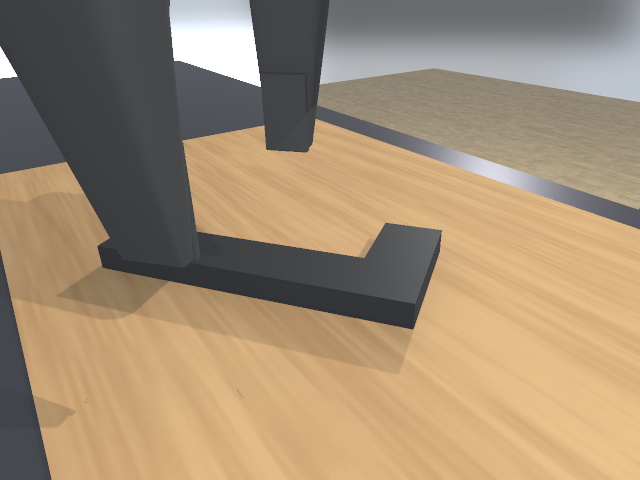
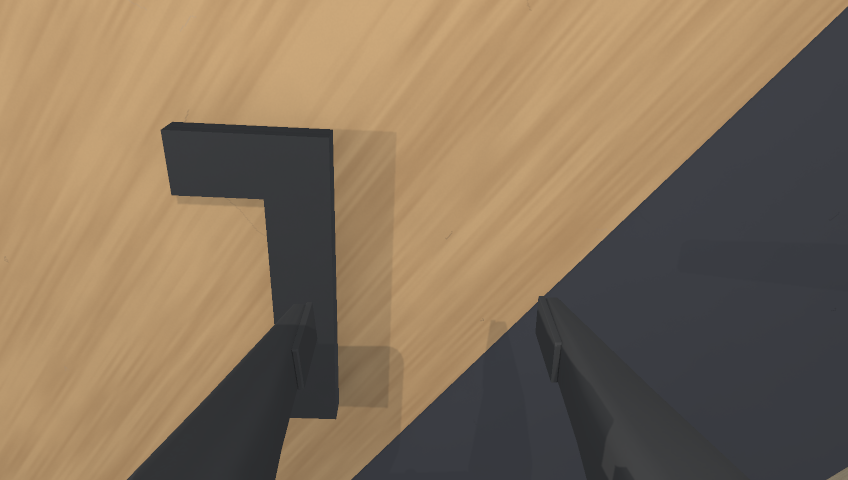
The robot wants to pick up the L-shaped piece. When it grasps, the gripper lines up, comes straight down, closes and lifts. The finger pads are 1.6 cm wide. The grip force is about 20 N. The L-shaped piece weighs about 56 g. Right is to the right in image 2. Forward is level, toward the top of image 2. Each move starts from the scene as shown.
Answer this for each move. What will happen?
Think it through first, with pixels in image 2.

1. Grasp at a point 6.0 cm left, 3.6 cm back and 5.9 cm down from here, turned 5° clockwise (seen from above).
Open fingertips: [214, 305] and [379, 312]
Their height above the table: 0.8 cm
Way in: clear.
The fingers overlap it by 0.4 cm from their tips.
Width at the pads: 2.7 cm
Once gripped, the pads press on it head-on.
Weight: about 56 g
Center of mass: [288, 265], 2.3 cm horizontally from the middle of where it's gripped
The pads can hold that.
Answer: It's held firmly, and lifts cleanly.

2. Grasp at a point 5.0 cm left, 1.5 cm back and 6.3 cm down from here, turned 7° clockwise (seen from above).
Open fingertips: [229, 258] and [398, 272]
Their height above the table: 0.4 cm
Way in: clear.
The fingers overlap it by 0.8 cm from their tips.
Width at the pads: 2.7 cm
Once gripped, the pads press on it head-on.
Weight: about 56 g
Center of mass: [288, 265], 0.6 cm horizontally from the middle of where it's gripped
The pads can hold that.
Answer: It's held firmly, and lifts cleanly.

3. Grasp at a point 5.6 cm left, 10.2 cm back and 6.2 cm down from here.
Open fingertips: [245, 411] and [390, 407]
Their height above the table: 0.5 cm
Way in: clear.
The fingers overlap it by 0.7 cm from their tips.
Width at the pads: 2.7 cm
Once gripped, the pads press on it head-on.
Weight: about 56 g
Center of mass: [288, 265], 8.6 cm horizontally from the middle of where it's gripped
The pads can hold that.
Answer: It's held firmly, and lifts cleanly.
